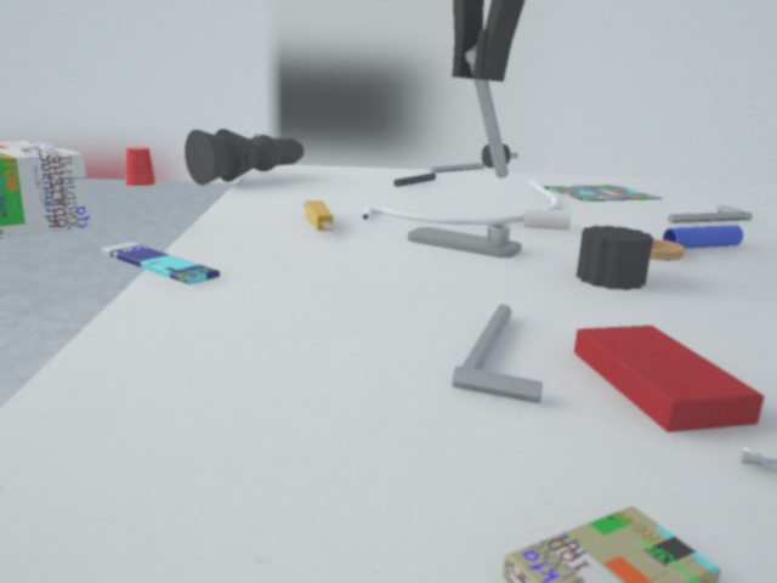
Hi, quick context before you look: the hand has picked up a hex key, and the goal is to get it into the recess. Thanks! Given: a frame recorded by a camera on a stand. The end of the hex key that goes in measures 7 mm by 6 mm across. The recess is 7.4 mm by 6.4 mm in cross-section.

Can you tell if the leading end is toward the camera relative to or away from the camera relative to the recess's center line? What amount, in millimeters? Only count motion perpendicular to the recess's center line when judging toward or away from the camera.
Can't tell exactly from this view: somewhere between 8.0 mm toward and 5.0 mm away. I'd look again from closer, or from another side.
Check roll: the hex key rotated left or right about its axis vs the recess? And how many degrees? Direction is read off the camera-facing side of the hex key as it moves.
Hard to tell from this view: somewhere between 22.0 degrees left and 22.0 degrees right. I'd look again from closer, or from another side.
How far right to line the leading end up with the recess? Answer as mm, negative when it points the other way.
+0.6
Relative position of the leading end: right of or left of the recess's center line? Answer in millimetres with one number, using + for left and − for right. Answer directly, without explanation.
+0.6
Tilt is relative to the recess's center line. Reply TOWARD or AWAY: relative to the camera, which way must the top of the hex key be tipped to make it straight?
AWAY
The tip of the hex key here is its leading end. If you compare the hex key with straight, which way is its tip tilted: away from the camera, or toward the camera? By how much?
Away from the camera, 19.5 degrees
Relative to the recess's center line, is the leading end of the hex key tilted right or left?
right
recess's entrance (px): [499, 226]
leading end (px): [502, 176]
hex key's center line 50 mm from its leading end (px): [482, 87]
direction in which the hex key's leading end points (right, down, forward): [0.29, 0.79, 0.54]
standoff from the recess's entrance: 27.8 mm
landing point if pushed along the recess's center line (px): [498, 226]
